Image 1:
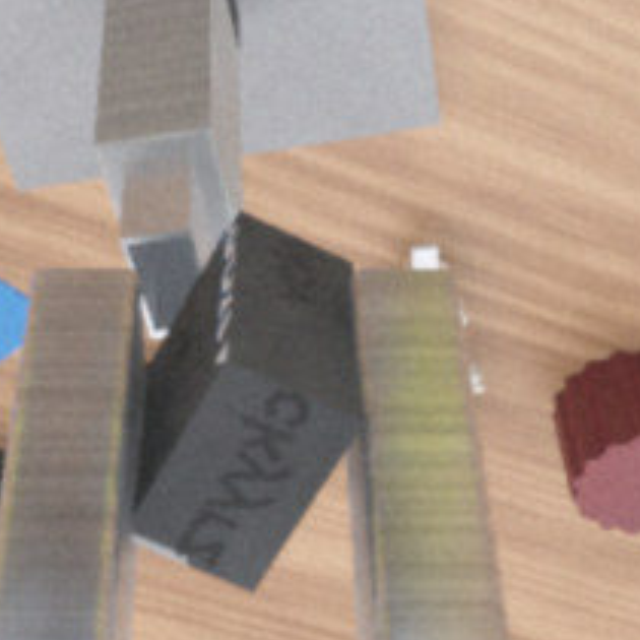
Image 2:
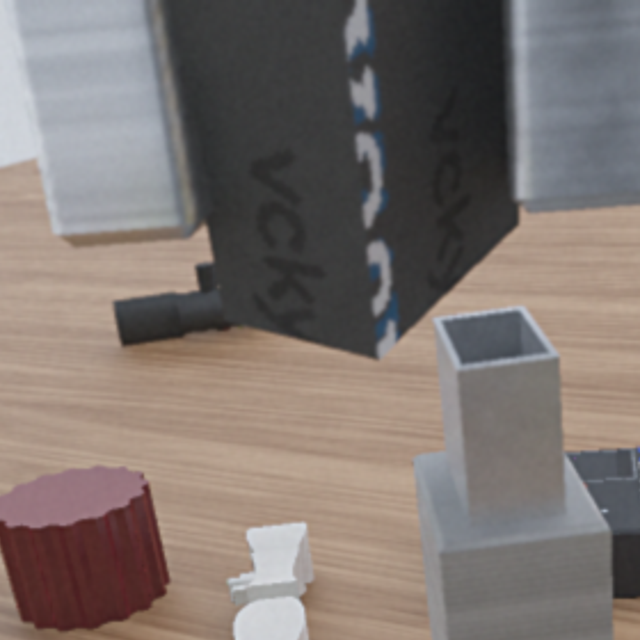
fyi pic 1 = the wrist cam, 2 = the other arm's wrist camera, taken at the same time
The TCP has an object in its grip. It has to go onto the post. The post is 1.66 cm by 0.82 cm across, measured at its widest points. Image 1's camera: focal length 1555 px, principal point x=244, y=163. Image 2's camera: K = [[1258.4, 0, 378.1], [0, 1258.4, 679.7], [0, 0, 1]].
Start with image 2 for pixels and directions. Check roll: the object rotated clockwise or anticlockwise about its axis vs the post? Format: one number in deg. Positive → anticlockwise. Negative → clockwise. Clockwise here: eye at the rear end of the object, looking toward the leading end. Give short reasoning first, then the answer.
Across its leading end, its midline runs from x=304, y=258 to x=454, y=291
Matched to the post, that would run from x=290, y=286 to x=464, y=262
So it's rolled about 37° clockwise
=> -37
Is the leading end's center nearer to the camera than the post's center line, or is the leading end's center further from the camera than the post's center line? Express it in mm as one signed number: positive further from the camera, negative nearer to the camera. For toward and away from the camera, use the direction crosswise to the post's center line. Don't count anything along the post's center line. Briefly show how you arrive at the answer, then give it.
Image 2: leading end at x=377, y=274, post at x=492, y=335
Image 1: leading end at x=248, y=313, post at x=170, y=285
Let g be the gap along the axis, d the offset away from image 2's camera, and s the offset to the right in image 2
s ≈ -9.0 mm
In image 2 it looks 5.7 mm out along the axis: 0.96 g + 0.27 d + 0.01 s = 5.7
In image 1 it looks 3.1 mm out along the axis: 0.7 g + 0.71 d + 0.1 s = 3.1
Solving: g = 6.2 mm, d = -0.4 mm
=> -0.4
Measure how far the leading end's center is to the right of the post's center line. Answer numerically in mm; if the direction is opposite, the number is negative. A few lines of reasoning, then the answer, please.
Leading end at x=377, y=274, post at x=492, y=335
Gap along the axis ≈ 6.2 mm
Pushed straight on, it lands at x=385, y=349
Its miss has a component of 107.4 px to the left
Scale that way ≈ 11.87 px/mm
Offset = 107.4 / 11.87 = 9.0 mm
=> -9.0
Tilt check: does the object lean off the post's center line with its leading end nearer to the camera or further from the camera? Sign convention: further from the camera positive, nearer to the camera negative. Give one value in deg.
+16
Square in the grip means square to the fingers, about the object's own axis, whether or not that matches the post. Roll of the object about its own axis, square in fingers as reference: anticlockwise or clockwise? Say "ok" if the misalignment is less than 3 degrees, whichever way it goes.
clockwise
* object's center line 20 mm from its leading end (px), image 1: x=243, y=413
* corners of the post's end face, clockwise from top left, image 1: x=119, y=239, x=190, y=228, x=218, y=328, x=151, y=338
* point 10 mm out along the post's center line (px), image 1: x=169, y=348
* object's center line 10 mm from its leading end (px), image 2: x=365, y=153
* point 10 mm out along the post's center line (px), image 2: x=483, y=212
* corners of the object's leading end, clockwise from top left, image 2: x=225, y=324, x=375, y=200, x=519, y=228, x=379, y=363
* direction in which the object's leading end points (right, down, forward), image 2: [0.09, 0.69, 0.72]
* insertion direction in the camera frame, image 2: [0.11, 0.86, 0.50]
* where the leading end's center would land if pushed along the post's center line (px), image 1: x=247, y=275
